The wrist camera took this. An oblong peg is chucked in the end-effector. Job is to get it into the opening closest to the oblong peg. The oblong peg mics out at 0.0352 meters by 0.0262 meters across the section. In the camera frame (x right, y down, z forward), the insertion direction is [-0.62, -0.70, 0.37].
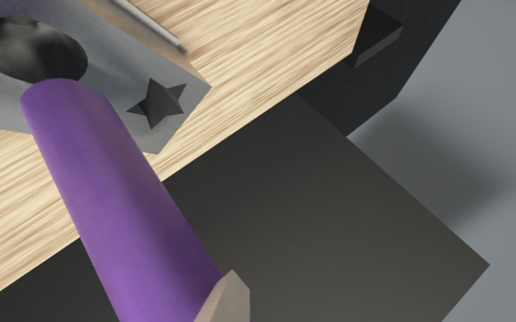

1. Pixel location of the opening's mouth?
(40, 56)

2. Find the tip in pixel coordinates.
(70, 108)

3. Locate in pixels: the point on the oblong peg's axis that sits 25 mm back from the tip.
(93, 149)

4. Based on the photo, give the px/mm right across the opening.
2.7

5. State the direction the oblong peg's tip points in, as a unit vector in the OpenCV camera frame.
[-0.61, -0.73, 0.31]

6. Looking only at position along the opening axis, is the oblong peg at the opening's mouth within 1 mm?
No

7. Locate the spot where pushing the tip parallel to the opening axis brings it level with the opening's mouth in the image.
(51, 74)

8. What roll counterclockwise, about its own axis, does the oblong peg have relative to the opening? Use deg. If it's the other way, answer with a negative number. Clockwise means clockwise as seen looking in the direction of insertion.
-11.4

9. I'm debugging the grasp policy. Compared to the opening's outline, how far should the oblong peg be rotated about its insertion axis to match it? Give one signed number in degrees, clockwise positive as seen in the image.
-11.4°

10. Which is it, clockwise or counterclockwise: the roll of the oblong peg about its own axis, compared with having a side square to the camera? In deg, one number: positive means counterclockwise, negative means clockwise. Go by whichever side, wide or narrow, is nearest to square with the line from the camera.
33.7

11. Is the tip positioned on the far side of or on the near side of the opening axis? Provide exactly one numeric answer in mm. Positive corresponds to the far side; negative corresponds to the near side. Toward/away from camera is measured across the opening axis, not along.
10

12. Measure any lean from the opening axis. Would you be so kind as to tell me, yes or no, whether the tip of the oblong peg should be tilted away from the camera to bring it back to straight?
Yes

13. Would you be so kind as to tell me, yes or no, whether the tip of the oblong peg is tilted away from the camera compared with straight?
No

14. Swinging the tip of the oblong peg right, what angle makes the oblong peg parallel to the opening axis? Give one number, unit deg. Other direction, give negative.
0.2

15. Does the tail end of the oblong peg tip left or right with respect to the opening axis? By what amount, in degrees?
0.2 degrees right

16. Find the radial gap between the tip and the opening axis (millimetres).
10
